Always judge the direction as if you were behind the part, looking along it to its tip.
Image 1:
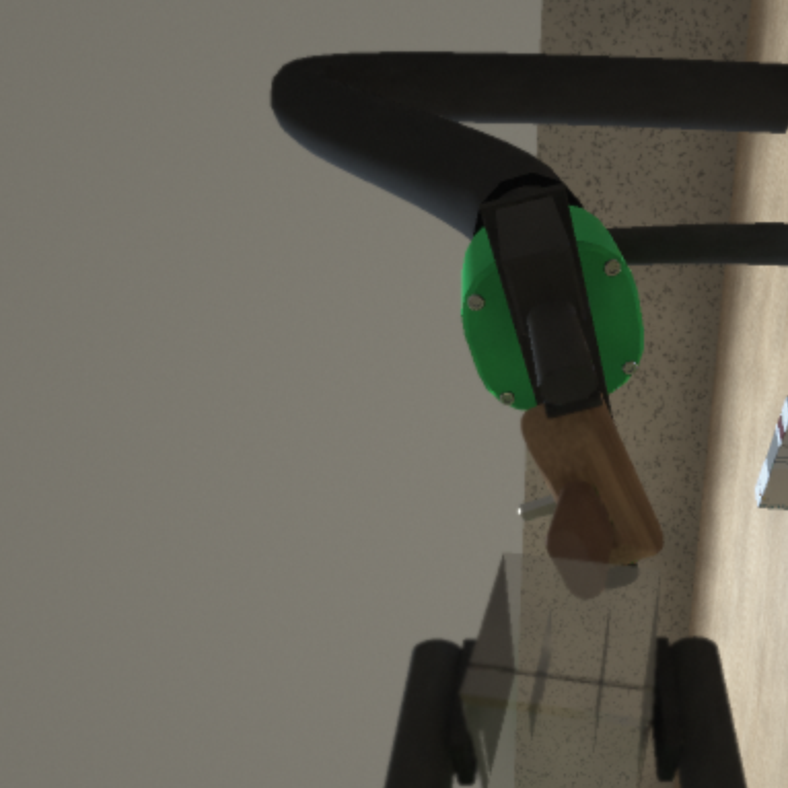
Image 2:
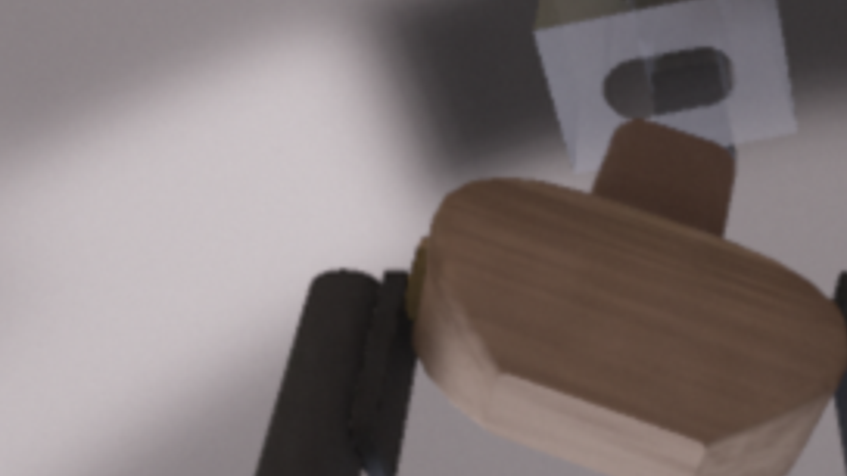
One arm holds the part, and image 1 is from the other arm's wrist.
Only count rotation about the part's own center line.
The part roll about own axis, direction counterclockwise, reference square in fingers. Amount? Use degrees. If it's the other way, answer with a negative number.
-14
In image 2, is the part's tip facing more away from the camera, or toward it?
away
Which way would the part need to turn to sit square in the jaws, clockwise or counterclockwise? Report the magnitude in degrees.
14° counterclockwise
